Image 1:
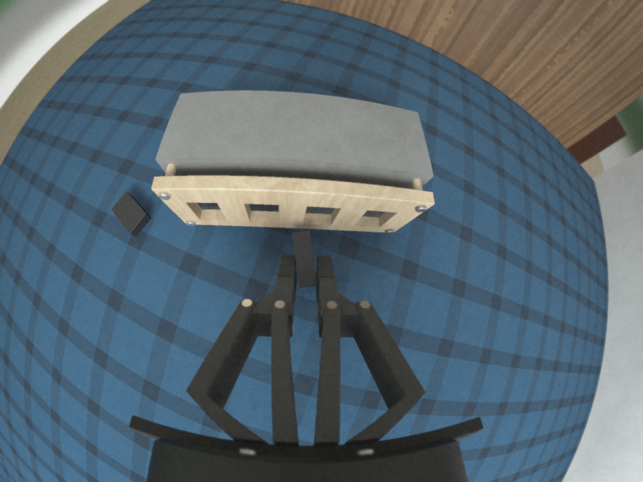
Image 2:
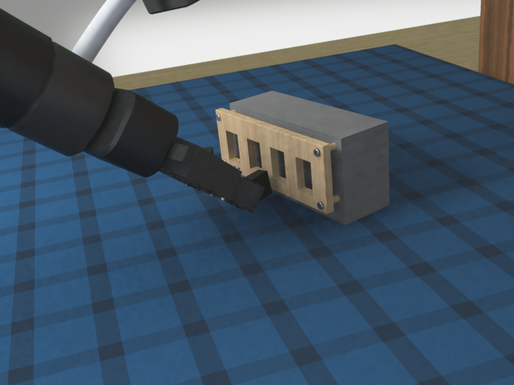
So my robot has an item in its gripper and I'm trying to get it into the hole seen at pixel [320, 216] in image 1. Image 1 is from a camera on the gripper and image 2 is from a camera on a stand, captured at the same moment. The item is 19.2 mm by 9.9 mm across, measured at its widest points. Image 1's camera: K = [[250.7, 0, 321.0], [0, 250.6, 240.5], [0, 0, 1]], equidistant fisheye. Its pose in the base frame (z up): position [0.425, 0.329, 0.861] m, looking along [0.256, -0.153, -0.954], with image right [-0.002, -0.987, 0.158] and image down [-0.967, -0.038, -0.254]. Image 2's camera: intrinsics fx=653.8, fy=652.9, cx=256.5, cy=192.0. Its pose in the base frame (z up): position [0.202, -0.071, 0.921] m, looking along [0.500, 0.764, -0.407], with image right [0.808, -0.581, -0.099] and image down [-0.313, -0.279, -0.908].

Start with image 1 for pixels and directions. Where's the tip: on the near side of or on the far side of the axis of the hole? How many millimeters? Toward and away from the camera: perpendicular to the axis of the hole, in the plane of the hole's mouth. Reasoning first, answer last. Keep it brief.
Image 1: tip at [300, 234], hole at [320, 216]
Image 2: tip at [265, 181], hole at [278, 165]
Let g be the gap along the axis, d the offset away from image 1's camera, and s the offset to the right in image 1
s ≈ -10.9 mm
In image 1 it looks 10.2 mm out along the axis: 0.94 g + 0.35 d + 0.01 s = 10.2
In image 2 it looks 8.0 mm across the axis (down is positive): 0.94 d + 0.34 s = 8.0
Solving: g = 6.3 mm, d = 12.5 mm
Answer: far side, 12.5 mm
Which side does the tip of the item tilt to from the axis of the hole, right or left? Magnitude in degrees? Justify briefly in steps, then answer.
Tip at [300, 234]
30 mm back along its center line: [308, 285]
If it were straight, that would be at [300, 285]
The difference has a component of 7.9 px right
At about 1.76 px/mm, that's 7.9 / 1.76 = 4.5 mm
Its back end leans asin(4.5 / 30) = 9° that way, so its tip points left
Answer: left, 9°
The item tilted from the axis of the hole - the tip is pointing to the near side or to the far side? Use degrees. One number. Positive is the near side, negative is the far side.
5
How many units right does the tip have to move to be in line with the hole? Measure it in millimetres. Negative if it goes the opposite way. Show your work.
Tip at [300, 234], hole at [320, 216]
Gap along the axis ≈ 6.5 mm
Pushed straight in, it lands at [301, 223]
Its miss has a component of 19.1 px left
Scale that way ≈ 1.75 px/mm
Offset = 19.1 / 1.75 = 10.9 mm
Answer: 10.9
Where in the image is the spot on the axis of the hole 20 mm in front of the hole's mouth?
[320, 252]
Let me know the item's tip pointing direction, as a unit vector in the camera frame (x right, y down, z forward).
[-0.15, -0.97, 0.17]
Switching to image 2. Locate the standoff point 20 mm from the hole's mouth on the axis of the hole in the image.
[257, 173]
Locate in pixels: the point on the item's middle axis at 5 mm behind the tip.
[261, 183]
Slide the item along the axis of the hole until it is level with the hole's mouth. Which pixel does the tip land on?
[272, 178]
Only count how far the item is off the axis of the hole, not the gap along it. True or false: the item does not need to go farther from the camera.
True
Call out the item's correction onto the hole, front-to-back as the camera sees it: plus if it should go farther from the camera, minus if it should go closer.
-14.5 mm
